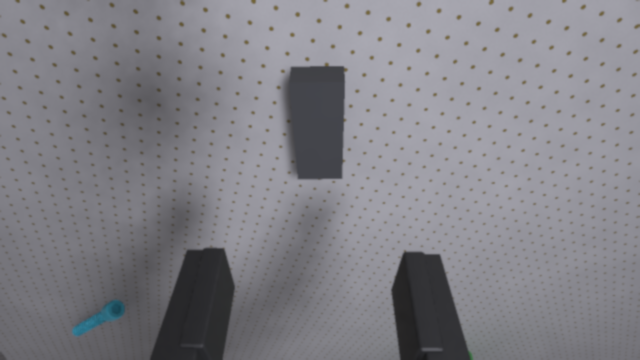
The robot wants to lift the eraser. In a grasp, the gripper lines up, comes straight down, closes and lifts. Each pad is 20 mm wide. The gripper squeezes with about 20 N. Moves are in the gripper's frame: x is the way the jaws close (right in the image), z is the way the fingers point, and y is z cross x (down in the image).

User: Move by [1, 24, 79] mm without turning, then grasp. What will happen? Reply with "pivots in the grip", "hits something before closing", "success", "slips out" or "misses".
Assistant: success

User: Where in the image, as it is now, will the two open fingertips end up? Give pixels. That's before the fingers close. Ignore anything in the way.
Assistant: [265, 151] and [369, 154]

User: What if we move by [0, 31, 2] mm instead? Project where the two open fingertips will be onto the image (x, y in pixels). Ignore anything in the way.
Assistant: [243, 306] and [381, 308]

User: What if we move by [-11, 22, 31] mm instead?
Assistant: [225, 229] and [351, 231]

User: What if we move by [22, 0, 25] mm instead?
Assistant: [304, 207] and [448, 210]

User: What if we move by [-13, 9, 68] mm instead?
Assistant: [229, 143] and [344, 146]
